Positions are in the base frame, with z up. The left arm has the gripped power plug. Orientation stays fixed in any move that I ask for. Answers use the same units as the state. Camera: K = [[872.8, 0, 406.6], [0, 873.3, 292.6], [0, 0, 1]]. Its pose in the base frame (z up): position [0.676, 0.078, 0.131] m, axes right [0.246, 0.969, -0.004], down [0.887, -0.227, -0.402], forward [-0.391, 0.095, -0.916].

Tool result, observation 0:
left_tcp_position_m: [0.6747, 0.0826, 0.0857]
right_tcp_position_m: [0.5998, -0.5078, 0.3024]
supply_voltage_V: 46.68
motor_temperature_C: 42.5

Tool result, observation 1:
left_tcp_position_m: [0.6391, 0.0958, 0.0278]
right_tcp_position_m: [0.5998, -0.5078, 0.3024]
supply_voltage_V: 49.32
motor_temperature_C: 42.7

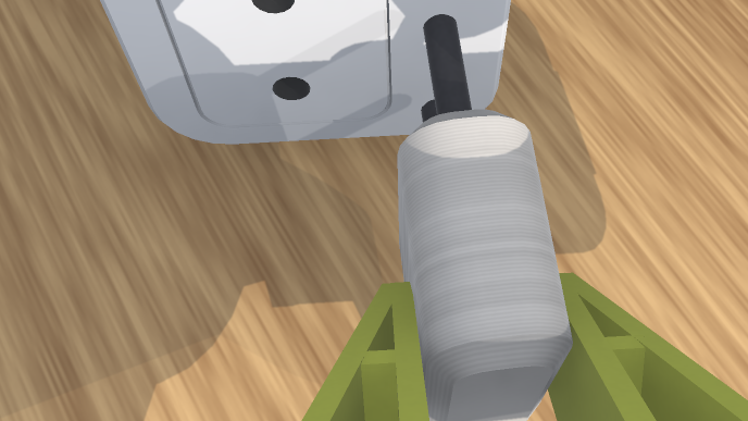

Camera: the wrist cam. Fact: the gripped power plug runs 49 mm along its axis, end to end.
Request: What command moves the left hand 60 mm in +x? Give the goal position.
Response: [0.6991, 0.0958, 0.0278]
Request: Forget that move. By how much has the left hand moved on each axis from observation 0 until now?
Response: [-0.0356, 0.0132, -0.0579]
